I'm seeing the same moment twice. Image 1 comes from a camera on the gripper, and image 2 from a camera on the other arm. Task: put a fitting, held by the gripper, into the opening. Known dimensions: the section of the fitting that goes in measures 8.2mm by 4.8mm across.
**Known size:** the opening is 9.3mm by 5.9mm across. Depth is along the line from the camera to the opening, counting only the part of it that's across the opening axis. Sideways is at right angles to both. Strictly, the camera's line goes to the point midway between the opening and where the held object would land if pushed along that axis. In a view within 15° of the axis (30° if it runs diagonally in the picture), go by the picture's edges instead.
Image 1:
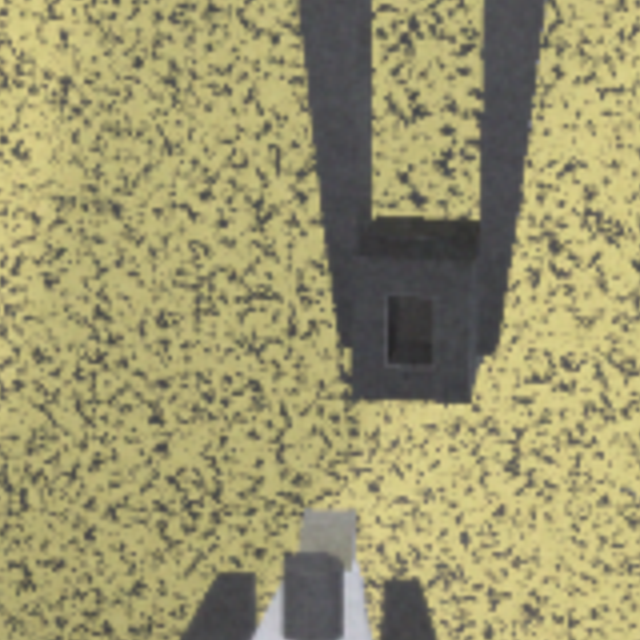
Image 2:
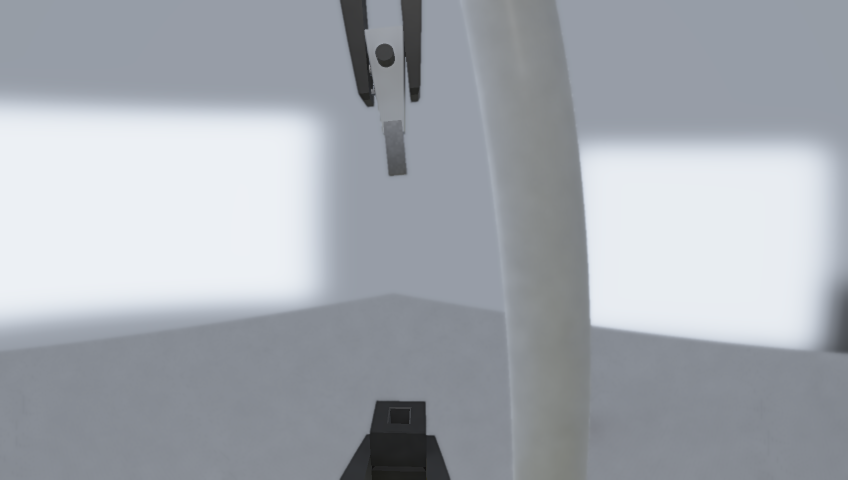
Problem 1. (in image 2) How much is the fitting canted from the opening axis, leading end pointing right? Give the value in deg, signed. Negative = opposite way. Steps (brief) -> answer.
Leading end at (398, 175)
30 mm back along its center line: (388, 66)
If it were straight, that would be at (399, 65)
The difference has a component of 11.4 px left
At about 3.71 px/mm, that's 11.4 / 3.71 = 3.1 mm
Its rear end leans asin(3.1 / 30) = 6° that way, so its leading end points right
=> 6
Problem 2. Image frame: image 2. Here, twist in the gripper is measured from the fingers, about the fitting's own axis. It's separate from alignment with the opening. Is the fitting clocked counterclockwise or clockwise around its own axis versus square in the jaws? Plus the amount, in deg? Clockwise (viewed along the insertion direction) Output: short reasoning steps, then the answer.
Across its leading end, its midline runs from (390, 176) to (406, 174)
Square in the fingers, that would run from (390, 176) to (406, 174)
So it's rolled about 0°
=> 0 deg
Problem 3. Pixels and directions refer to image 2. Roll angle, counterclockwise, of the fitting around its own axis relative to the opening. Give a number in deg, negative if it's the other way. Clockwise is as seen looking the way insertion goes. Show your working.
Across its leading end, its midline runs from (390, 176) to (406, 174)
Matched to the opening, that would run from (390, 176) to (406, 174)
So it's rolled about 0°
=> 0
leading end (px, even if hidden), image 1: (330, 548)
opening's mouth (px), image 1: (410, 332)
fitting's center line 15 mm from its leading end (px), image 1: (322, 617)
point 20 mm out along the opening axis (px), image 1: (392, 377)
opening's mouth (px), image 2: (399, 415)
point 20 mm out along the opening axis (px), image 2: (398, 353)
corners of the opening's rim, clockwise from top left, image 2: (390, 407), (409, 407), (409, 423), (388, 422)
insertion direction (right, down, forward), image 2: [-0.01, 0.99, 0.13]
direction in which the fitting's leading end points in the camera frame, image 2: [0.10, 0.99, 0.12]
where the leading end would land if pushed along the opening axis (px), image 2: (399, 412)
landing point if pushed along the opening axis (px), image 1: (410, 343)
